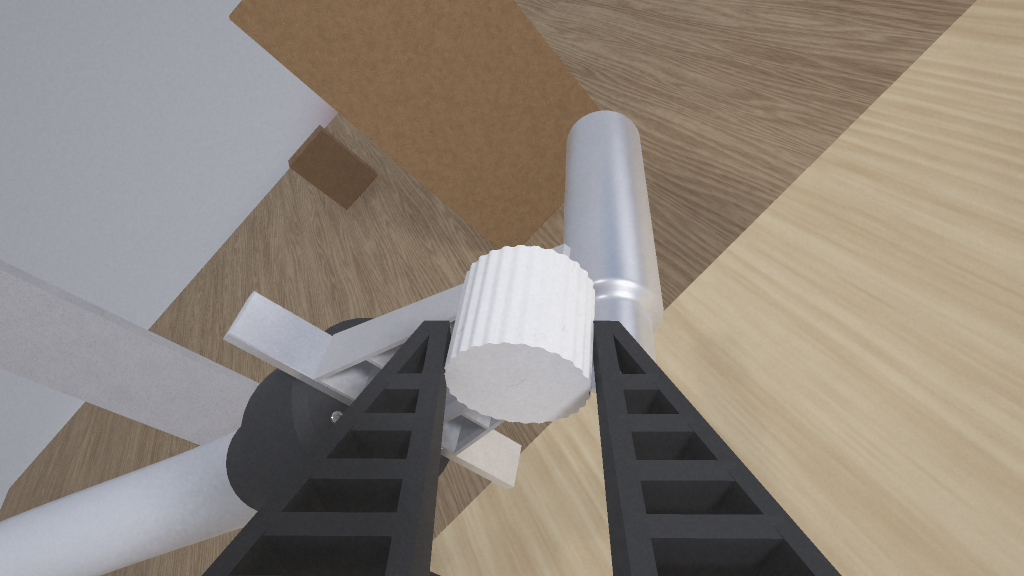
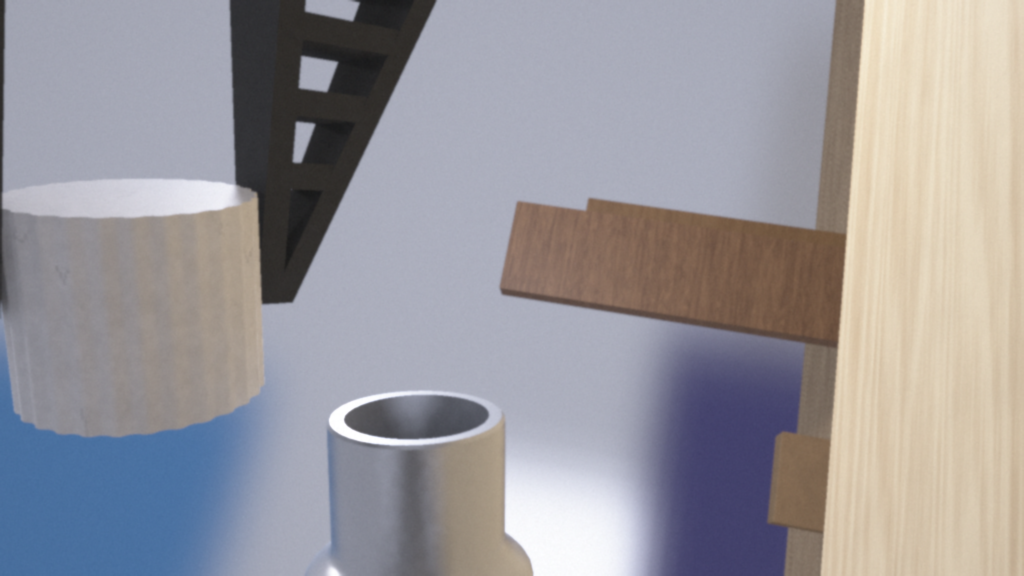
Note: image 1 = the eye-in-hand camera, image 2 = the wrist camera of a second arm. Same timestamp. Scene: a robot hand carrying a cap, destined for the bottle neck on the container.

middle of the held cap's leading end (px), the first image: (529, 291)
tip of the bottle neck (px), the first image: (614, 371)
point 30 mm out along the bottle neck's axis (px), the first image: (619, 491)
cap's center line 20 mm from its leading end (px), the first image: (518, 374)
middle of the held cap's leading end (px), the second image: (145, 388)
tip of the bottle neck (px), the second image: (416, 415)
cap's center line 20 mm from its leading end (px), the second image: (132, 218)
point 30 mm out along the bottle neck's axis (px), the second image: (411, 139)
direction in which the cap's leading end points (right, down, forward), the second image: [-0.04, 0.97, 0.26]
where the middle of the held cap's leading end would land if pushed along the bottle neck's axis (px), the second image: (146, 400)
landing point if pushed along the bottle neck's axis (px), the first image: (529, 286)
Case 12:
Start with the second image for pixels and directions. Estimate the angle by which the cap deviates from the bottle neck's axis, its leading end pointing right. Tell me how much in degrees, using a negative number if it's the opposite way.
-1
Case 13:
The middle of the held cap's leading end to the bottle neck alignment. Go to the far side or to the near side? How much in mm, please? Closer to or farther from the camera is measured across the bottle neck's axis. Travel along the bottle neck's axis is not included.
near side, 14.1 mm
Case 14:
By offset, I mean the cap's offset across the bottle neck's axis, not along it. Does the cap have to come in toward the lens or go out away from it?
in
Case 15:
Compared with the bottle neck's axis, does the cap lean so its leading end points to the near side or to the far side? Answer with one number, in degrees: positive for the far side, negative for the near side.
6
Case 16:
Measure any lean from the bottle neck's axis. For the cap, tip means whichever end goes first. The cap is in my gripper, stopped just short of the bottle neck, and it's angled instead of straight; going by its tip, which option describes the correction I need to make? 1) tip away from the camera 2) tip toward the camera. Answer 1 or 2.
2
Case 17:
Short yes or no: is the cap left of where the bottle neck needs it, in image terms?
Yes
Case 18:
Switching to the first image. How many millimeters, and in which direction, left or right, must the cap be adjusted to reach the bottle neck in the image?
18.6 mm, right
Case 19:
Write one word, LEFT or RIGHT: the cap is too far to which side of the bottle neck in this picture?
LEFT
